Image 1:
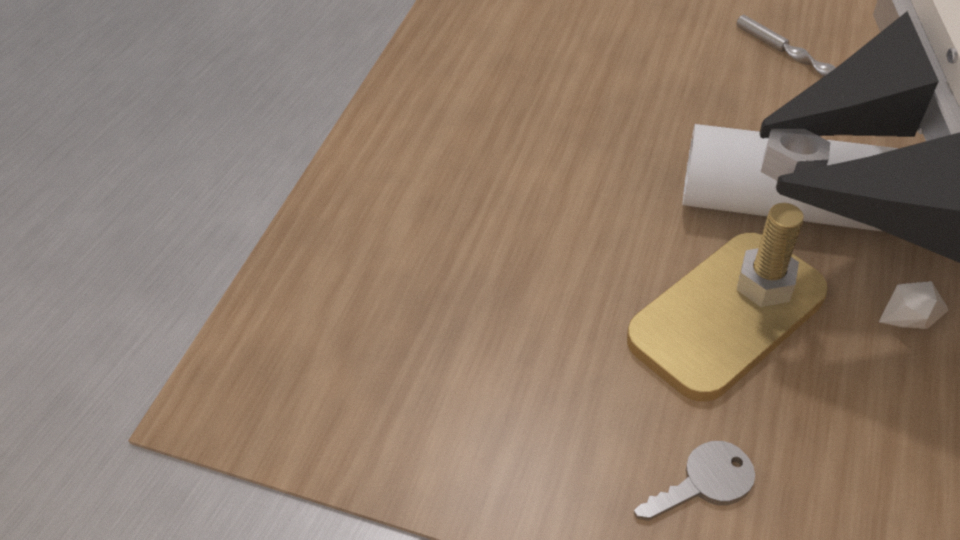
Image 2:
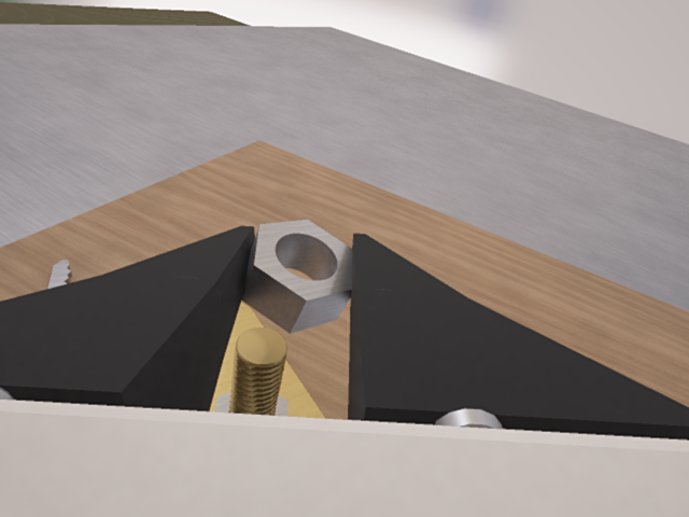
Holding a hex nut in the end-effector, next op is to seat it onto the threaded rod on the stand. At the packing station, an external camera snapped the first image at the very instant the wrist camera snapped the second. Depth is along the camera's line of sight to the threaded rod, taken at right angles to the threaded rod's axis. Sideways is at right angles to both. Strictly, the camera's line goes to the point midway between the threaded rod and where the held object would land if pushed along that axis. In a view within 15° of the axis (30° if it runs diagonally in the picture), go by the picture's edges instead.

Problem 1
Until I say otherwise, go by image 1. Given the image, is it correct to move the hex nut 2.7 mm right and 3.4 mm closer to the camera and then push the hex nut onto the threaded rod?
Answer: Not yet. Tilt the hex nut's upper end 12° closer to the camera, pivoting on its bottom. Then make that move, and push it straight on.
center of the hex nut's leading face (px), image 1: (791, 170)
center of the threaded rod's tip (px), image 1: (786, 214)
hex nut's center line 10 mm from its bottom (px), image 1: (799, 144)
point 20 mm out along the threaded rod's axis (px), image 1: (799, 171)
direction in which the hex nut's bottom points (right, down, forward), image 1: [-0.06, 0.77, 0.63]
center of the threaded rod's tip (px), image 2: (262, 345)
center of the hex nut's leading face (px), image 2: (291, 290)
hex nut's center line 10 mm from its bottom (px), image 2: (306, 256)
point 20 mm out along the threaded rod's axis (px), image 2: (271, 276)
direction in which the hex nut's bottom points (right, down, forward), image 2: [-0.37, 0.68, 0.63]
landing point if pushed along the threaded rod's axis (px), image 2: (281, 345)
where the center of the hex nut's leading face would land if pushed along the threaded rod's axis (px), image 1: (780, 205)

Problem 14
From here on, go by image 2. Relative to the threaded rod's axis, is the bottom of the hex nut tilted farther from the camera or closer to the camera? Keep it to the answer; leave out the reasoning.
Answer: farther
